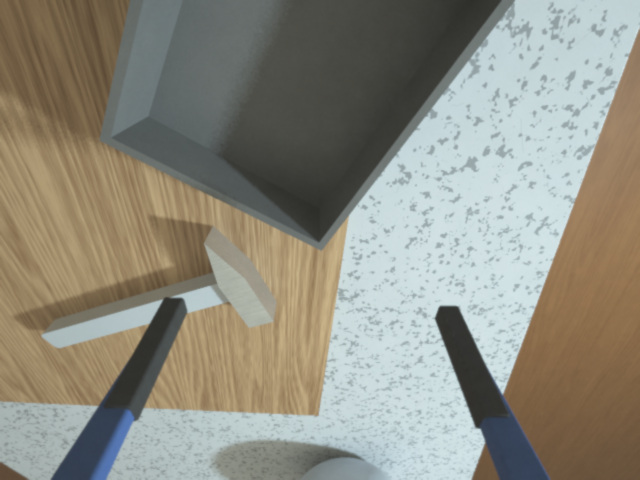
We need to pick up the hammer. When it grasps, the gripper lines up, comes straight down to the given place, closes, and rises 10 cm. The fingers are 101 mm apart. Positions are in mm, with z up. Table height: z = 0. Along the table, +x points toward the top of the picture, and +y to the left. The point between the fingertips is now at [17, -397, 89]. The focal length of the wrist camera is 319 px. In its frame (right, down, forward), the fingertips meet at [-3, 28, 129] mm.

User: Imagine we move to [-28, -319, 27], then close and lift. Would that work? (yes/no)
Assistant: no

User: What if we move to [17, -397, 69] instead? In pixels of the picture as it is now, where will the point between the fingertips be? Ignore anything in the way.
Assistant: [313, 275]
